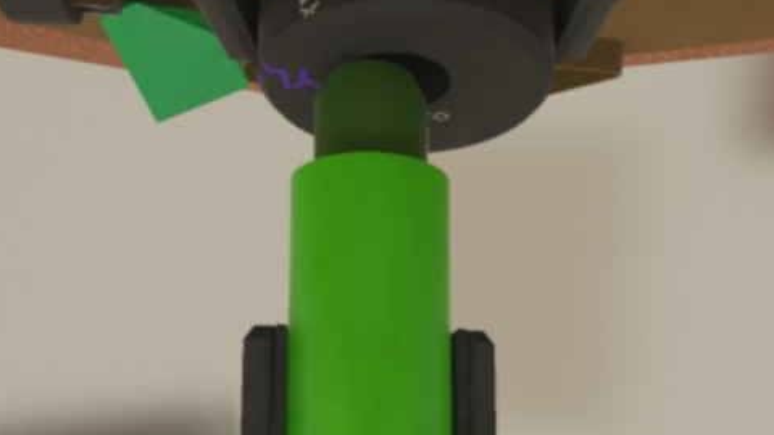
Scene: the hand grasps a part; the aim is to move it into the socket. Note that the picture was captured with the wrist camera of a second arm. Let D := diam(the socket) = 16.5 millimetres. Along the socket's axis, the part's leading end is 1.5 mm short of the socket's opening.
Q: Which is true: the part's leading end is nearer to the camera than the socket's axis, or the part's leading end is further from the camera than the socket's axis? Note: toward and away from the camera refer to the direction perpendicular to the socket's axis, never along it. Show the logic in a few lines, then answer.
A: Tip at (371, 83), socket at (395, 83)
Gap along the axis ≈ 1.5 mm
Pushed straight in, it lands at (371, 73)
Its miss has a component of 9.5 px nearer to the camera
Scale that way ≈ 3.55 px/mm
Offset = 9.5 / 3.55 = 2.7 mm
So: nearer
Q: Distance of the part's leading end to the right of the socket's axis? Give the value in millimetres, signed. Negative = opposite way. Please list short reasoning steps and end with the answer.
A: Tip at (371, 83), socket at (395, 83)
Gap along the axis ≈ 1.5 mm
Pushed straight in, it lands at (371, 73)
Its miss has a component of 24.0 px to the left
Scale that way ≈ 6.85 px/mm
Offset = 24.0 / 6.85 = 3.5 mm
So: -3.5
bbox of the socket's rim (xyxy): [339, 52, 450, 109]
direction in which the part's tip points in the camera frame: [0.00, -1.00, 0.10]
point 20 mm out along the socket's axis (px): (395, 214)
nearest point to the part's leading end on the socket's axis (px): (395, 92)
